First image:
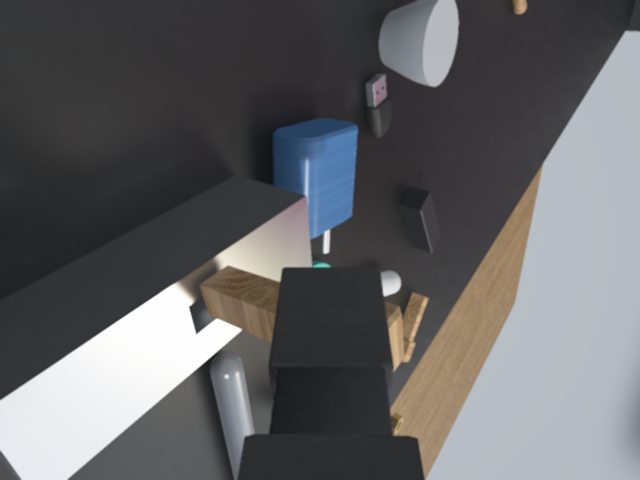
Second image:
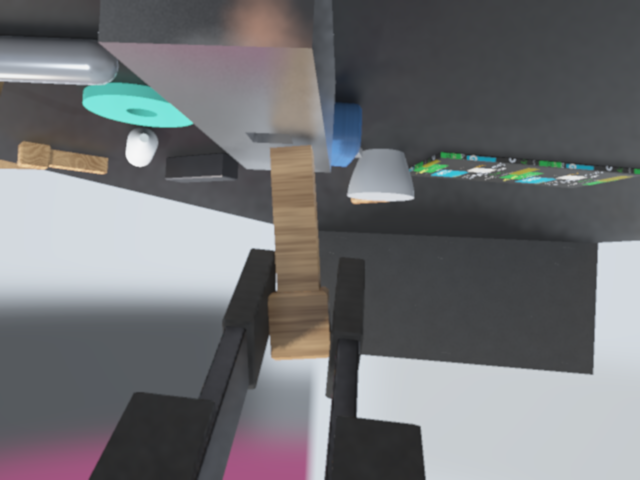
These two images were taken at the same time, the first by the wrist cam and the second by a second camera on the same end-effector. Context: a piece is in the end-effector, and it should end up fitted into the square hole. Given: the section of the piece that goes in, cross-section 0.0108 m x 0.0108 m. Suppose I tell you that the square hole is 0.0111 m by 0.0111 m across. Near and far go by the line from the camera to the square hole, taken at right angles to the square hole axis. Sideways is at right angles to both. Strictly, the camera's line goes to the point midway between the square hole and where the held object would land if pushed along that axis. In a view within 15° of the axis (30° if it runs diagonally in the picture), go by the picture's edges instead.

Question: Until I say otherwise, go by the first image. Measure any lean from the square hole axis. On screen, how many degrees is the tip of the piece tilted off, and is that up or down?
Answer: 4°, down

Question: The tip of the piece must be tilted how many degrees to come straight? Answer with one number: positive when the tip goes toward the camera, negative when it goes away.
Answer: +5°

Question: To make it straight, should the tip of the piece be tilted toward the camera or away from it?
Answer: The tip should be tilted 5° toward the camera.

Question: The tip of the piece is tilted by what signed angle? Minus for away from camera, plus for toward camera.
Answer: -5°

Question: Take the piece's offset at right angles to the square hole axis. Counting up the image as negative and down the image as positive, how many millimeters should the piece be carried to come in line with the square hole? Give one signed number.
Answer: +6.5 mm

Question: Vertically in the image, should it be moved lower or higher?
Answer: Lower
